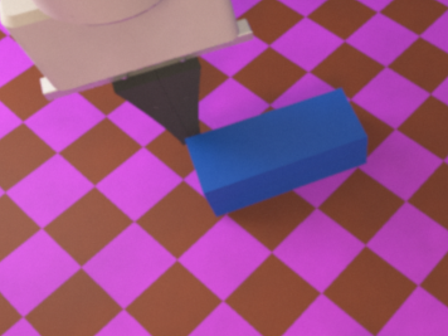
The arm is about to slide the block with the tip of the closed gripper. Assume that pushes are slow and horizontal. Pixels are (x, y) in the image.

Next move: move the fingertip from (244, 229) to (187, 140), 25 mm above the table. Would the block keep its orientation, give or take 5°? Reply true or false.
false

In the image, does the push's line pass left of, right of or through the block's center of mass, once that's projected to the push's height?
Left of it

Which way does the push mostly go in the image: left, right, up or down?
up
